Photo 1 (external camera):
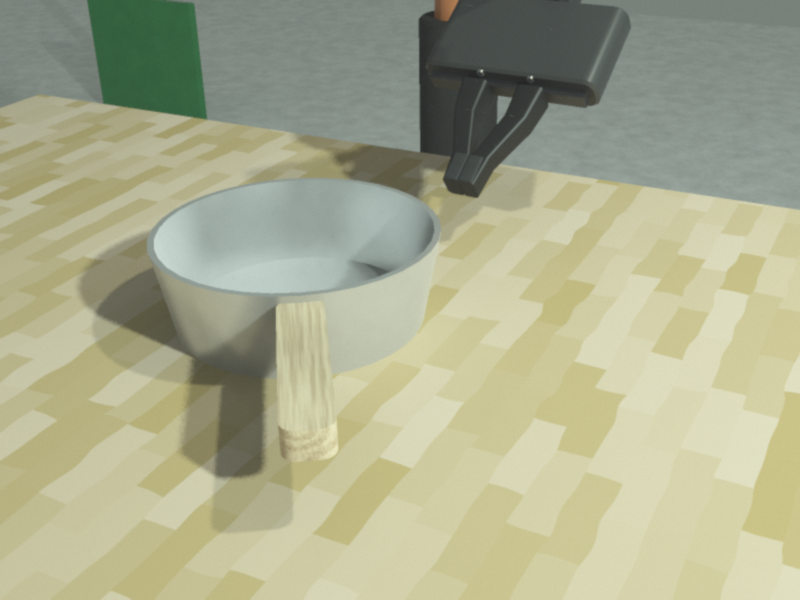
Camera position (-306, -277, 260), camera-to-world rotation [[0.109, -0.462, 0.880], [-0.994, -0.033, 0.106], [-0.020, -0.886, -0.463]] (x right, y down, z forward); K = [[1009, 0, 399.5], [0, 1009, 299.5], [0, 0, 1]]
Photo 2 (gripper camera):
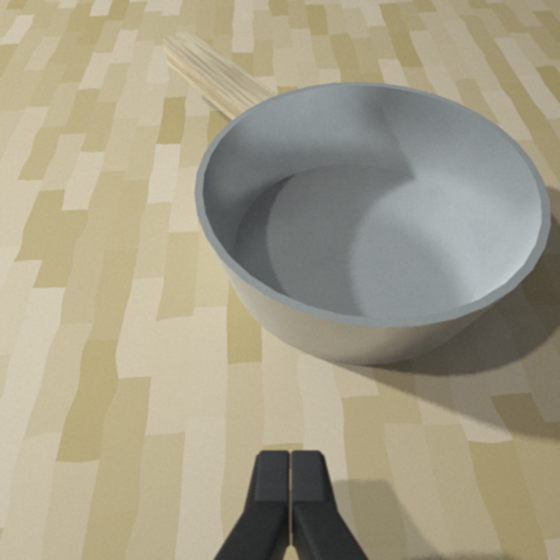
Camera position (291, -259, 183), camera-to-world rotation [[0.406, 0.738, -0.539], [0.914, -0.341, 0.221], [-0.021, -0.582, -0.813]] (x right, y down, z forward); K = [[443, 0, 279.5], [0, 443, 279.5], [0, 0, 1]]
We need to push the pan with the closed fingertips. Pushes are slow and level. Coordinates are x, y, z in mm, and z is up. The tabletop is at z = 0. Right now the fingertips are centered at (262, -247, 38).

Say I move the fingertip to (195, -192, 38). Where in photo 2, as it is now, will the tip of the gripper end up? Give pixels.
(341, 256)

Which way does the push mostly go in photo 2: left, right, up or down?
up

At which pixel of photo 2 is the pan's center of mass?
(349, 219)

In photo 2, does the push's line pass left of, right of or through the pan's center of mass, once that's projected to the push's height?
Through it

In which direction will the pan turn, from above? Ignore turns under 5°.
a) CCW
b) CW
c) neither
c
